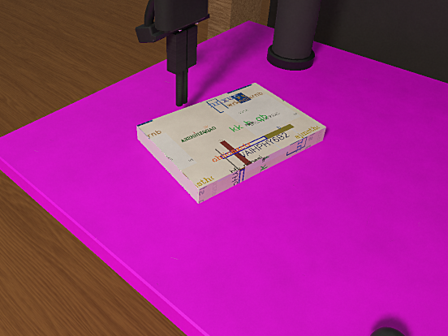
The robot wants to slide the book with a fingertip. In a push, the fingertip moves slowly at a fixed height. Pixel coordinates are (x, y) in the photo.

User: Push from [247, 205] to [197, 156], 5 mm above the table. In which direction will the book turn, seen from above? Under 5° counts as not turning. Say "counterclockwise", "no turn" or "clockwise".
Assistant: clockwise
